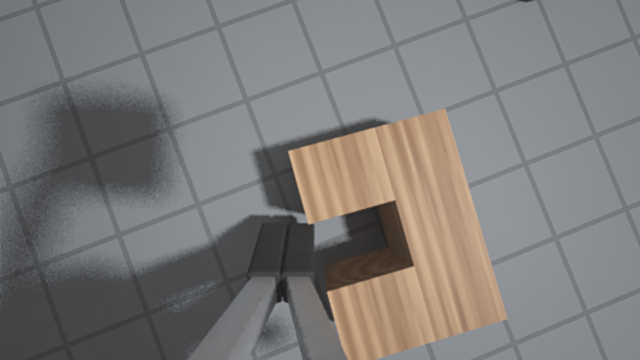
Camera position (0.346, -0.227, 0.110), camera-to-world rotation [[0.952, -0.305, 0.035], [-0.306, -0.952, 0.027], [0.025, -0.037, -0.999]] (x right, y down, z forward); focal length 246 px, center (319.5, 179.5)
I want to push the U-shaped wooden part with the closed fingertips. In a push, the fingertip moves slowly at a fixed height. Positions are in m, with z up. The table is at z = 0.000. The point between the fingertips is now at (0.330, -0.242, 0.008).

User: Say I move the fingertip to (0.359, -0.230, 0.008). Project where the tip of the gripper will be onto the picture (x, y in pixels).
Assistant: (345, 186)

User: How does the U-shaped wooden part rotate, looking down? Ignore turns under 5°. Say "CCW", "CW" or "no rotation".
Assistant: CW
